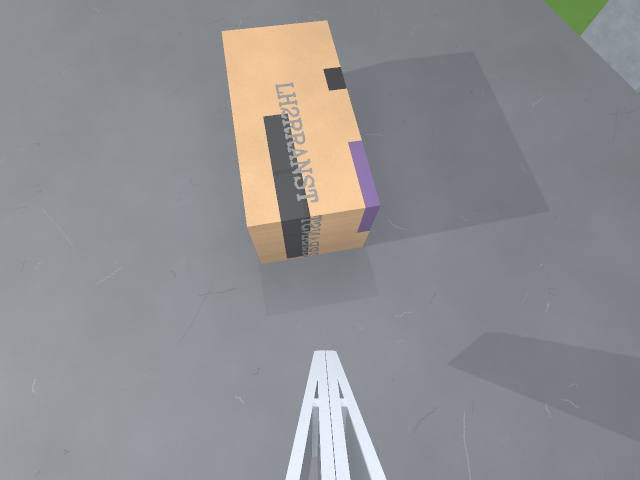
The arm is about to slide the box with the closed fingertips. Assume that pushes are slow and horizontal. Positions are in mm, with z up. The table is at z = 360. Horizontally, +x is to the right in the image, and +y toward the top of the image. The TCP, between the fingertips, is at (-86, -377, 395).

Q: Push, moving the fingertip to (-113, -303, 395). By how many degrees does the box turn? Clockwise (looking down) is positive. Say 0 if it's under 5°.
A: 12
